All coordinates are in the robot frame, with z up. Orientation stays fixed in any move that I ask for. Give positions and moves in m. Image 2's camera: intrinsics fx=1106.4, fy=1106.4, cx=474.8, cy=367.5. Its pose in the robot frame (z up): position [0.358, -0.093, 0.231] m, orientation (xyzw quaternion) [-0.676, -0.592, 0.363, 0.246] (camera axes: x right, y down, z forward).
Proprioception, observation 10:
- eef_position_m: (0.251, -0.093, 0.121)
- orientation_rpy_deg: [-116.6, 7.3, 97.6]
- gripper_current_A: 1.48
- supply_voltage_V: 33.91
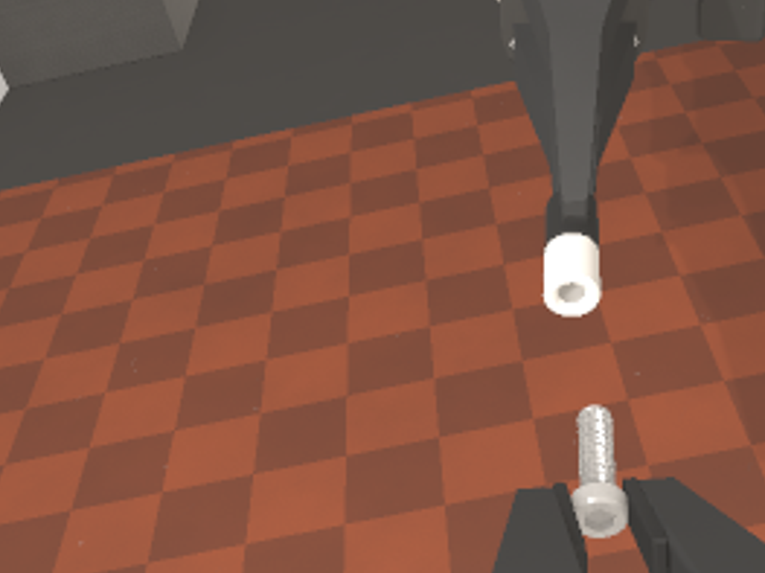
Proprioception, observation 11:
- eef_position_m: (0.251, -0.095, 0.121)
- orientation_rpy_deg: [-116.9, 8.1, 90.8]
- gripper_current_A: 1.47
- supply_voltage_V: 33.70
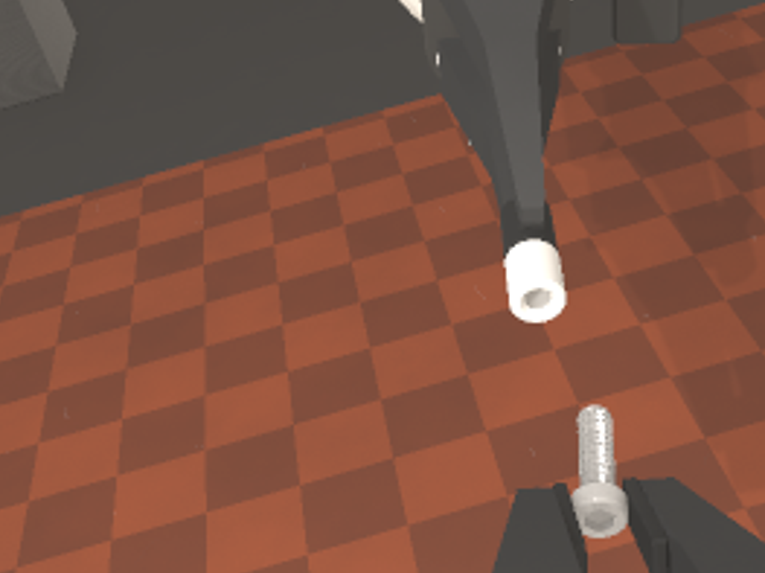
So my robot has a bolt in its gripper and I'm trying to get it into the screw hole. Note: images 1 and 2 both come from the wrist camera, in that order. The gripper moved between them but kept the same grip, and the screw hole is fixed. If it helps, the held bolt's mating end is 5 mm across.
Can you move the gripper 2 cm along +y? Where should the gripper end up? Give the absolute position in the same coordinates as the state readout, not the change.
(0.251, -0.075, 0.121)
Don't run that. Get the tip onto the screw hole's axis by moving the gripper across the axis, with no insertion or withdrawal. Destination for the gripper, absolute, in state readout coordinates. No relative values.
(0.248, -0.102, 0.095)
